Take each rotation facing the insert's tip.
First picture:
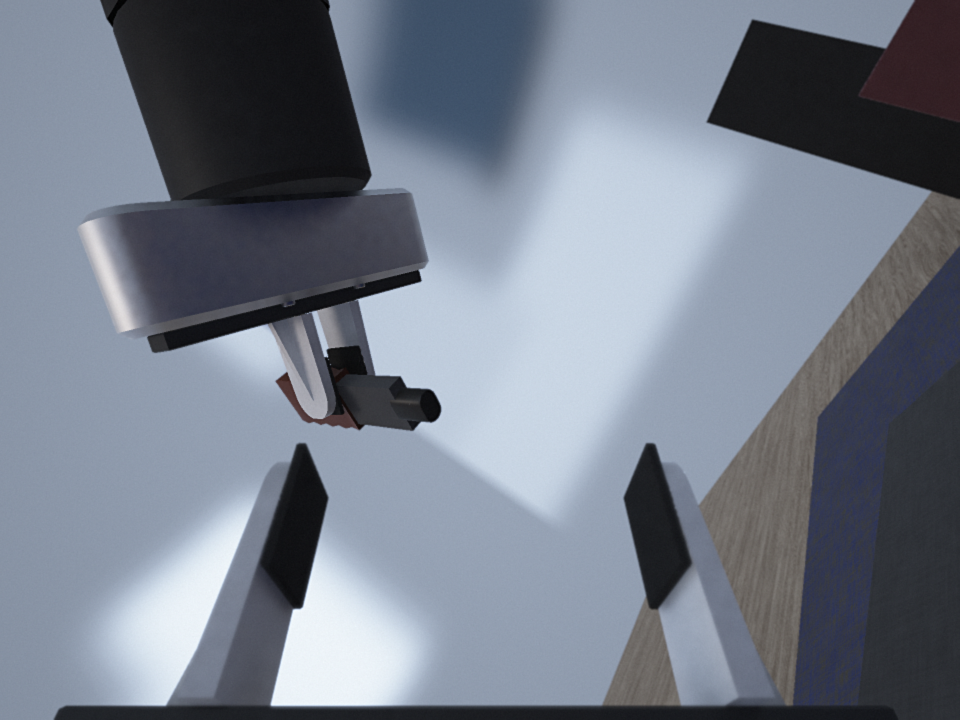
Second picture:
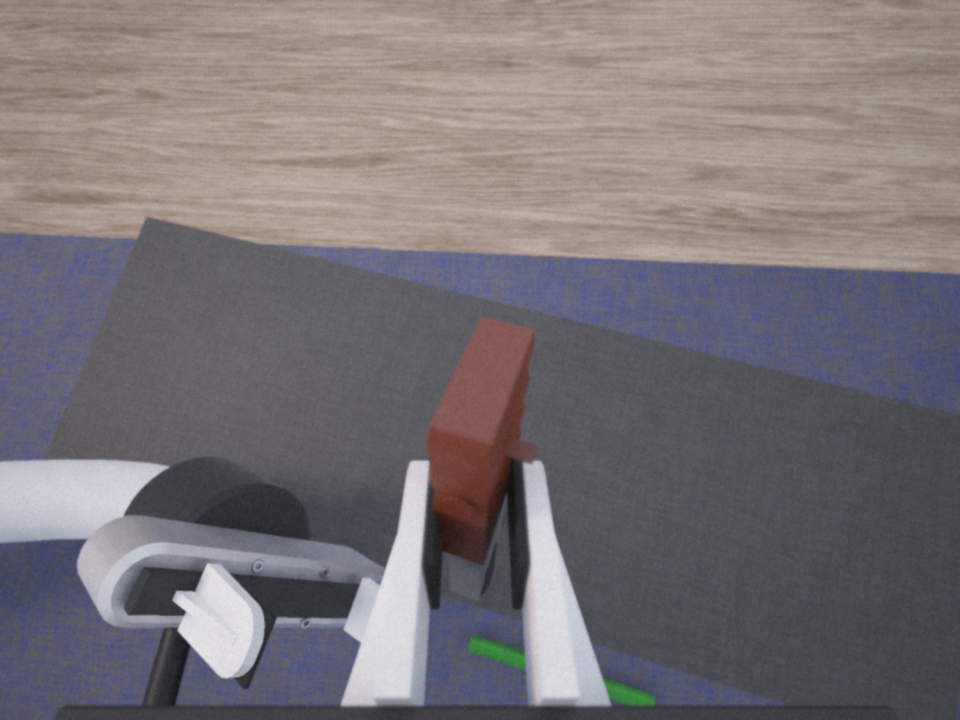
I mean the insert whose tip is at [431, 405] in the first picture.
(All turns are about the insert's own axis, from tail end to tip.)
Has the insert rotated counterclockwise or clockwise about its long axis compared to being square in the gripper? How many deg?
counterclockwise, 19°
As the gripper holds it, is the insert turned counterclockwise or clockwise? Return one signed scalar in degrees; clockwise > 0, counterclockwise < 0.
-19
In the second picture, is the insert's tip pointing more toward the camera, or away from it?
away
